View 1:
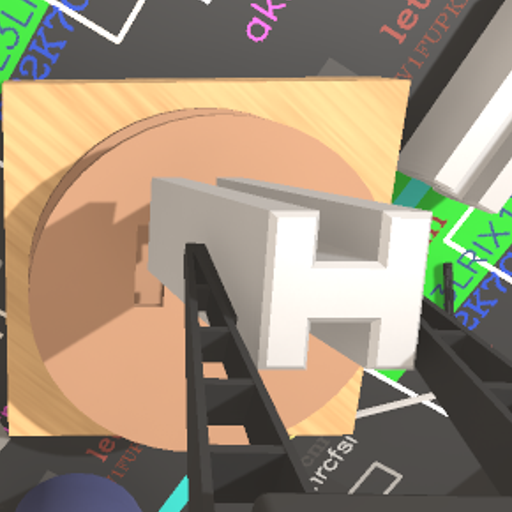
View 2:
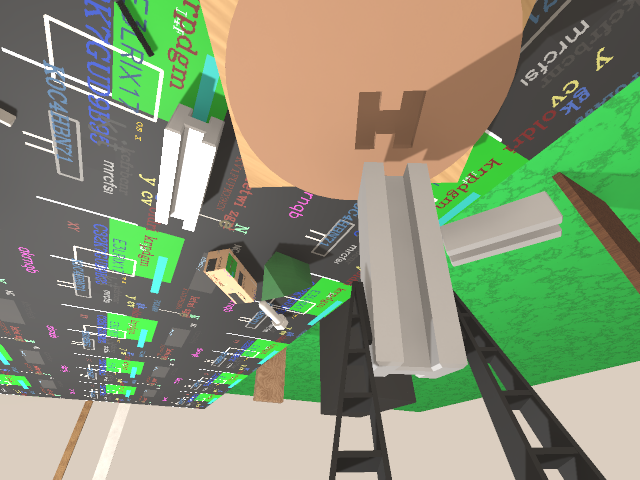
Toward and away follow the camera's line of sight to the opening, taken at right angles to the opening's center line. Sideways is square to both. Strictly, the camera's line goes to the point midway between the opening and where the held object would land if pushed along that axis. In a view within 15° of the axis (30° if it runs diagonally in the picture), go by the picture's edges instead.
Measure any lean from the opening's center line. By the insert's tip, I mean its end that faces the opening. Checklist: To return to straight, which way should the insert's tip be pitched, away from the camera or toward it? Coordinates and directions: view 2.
The tip should be pitched 6° away from the camera.
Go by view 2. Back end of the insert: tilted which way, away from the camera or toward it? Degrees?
Away from the camera, 6°
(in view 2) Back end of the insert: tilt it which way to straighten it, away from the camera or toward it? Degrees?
Toward the camera, 6°
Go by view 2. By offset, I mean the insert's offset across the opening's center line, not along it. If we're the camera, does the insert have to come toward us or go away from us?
toward us
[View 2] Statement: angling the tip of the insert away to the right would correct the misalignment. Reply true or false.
false
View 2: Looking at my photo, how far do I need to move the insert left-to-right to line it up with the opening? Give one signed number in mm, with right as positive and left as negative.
+7 mm
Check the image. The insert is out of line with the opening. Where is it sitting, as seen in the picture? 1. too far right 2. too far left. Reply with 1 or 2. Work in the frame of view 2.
2
